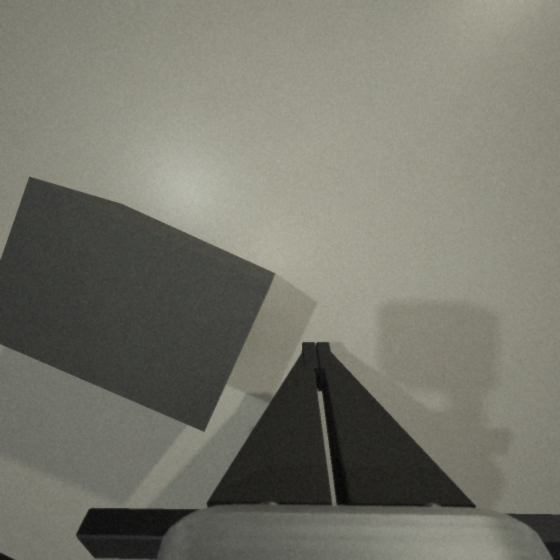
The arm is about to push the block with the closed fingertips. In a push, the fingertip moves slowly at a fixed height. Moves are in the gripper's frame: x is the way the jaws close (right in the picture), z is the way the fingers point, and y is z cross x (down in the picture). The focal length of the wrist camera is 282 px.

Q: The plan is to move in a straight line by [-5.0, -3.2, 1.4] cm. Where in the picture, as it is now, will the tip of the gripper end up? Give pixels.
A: [201, 276]

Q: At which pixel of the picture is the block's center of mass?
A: [155, 297]

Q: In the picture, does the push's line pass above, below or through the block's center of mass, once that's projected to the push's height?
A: Above it

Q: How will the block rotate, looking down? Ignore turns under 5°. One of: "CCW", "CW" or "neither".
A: CCW

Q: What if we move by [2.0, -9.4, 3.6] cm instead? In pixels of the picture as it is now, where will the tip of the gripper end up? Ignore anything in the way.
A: [370, 113]

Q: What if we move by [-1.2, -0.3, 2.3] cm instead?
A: [287, 317]

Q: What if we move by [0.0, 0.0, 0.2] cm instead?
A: [314, 350]

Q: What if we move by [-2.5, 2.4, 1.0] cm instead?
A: [262, 374]

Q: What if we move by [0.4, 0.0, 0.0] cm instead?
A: [324, 353]

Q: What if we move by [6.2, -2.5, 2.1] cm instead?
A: [445, 283]
